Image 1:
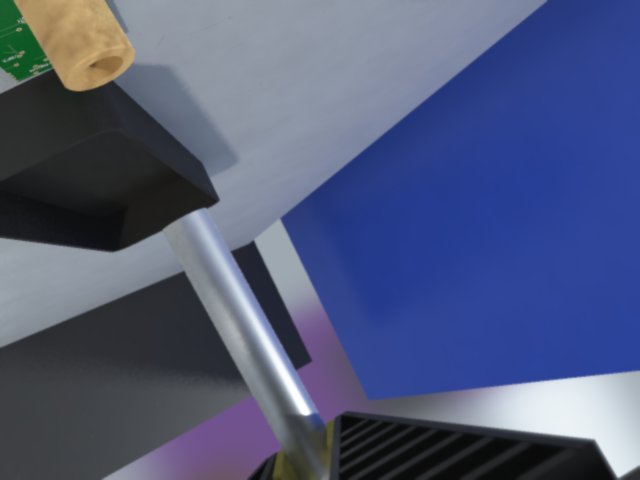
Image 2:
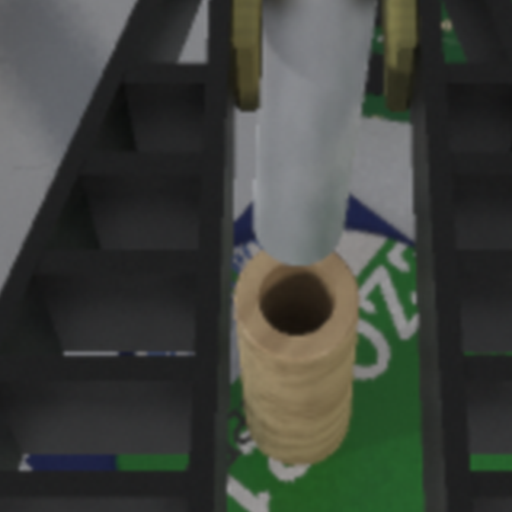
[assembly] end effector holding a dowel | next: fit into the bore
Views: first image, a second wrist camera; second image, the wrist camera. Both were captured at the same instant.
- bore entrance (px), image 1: [101, 70]
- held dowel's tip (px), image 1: [184, 219]
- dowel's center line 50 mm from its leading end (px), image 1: [295, 421]
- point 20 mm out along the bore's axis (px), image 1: [146, 146]
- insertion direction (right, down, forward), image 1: [-0.51, -0.86, 0.00]
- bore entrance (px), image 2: [296, 297]
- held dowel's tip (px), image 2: [298, 222]
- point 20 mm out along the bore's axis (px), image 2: [296, 244]
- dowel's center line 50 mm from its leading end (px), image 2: [317, 13]
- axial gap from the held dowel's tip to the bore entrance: 38.9 mm
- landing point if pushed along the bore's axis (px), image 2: [299, 331]
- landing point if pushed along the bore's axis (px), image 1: [92, 65]
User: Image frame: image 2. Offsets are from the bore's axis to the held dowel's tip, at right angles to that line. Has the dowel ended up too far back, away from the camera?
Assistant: No
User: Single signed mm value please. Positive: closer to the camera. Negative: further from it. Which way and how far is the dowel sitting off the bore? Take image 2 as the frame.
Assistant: 4.6
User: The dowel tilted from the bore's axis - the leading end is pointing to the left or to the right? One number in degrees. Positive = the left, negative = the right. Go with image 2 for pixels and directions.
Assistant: 2.0
